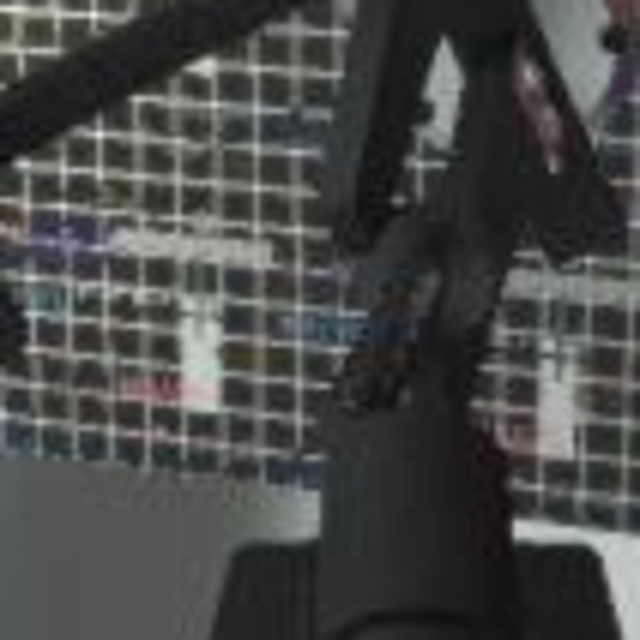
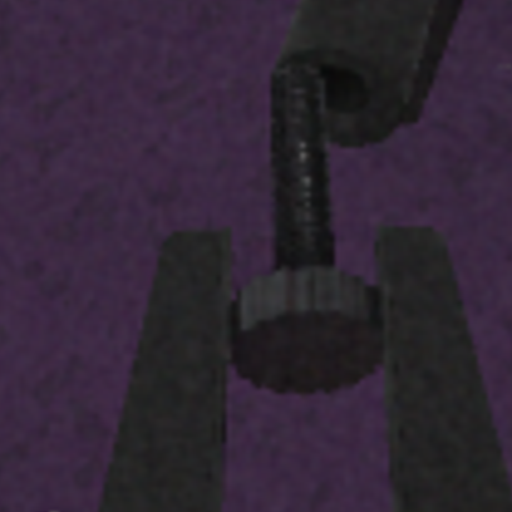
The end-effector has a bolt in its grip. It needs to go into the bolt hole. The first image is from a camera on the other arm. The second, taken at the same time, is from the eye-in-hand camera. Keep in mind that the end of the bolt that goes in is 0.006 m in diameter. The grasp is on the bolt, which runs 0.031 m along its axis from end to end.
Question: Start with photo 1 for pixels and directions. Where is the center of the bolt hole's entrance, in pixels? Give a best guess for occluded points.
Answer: (416, 471)

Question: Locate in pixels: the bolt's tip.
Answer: (348, 431)

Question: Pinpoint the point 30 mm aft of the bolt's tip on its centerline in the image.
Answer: (426, 266)

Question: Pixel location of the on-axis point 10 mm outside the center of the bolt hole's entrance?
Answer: (416, 385)

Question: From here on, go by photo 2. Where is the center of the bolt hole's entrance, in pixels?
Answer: (336, 98)

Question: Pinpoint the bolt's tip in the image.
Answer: (297, 82)

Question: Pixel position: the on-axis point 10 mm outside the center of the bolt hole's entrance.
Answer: (314, 165)

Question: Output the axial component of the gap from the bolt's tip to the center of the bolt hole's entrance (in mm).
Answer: 3.2 mm

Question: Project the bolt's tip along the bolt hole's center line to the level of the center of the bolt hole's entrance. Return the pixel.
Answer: (304, 61)

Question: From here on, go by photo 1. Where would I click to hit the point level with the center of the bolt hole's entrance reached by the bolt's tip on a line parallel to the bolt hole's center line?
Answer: (346, 460)

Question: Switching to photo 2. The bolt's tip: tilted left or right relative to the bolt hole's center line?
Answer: left

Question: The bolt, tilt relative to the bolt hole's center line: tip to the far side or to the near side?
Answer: near side

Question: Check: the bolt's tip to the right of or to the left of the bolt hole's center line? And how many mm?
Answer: left, 4.6 mm

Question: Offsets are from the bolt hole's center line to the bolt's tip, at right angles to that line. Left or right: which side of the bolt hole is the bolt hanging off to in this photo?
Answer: left

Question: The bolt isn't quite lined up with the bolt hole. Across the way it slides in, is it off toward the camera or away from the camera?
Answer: toward
